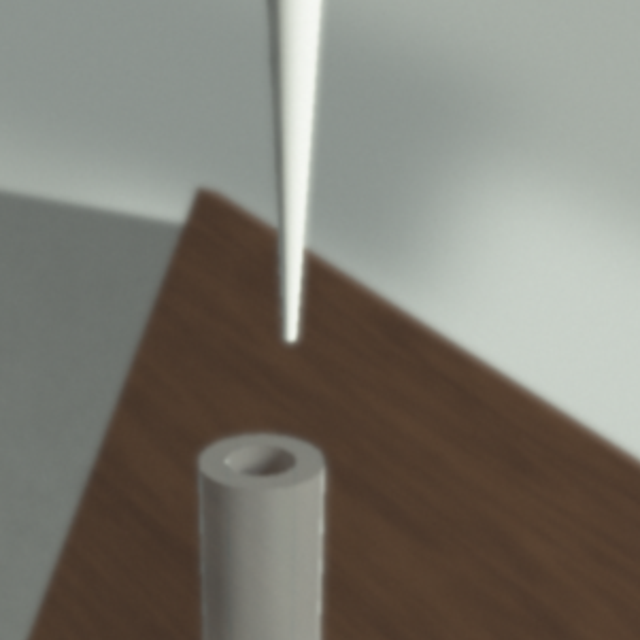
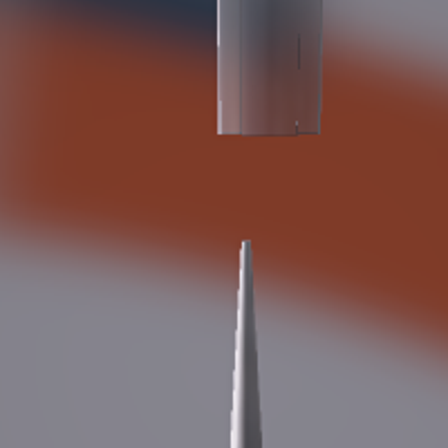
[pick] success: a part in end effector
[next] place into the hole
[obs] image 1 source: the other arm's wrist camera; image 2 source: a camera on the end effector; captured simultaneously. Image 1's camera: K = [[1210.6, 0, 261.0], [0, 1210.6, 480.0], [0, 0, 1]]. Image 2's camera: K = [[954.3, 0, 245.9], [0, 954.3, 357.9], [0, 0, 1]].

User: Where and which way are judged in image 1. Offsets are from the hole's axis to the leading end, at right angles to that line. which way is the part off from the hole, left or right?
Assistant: right

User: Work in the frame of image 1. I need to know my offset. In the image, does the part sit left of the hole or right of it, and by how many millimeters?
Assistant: Right of it, 3.1 mm

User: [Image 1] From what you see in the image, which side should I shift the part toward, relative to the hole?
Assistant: The left

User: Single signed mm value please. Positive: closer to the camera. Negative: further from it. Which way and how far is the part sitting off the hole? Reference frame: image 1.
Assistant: 1.5

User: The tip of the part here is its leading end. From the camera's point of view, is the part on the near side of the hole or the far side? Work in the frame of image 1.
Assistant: The near side.
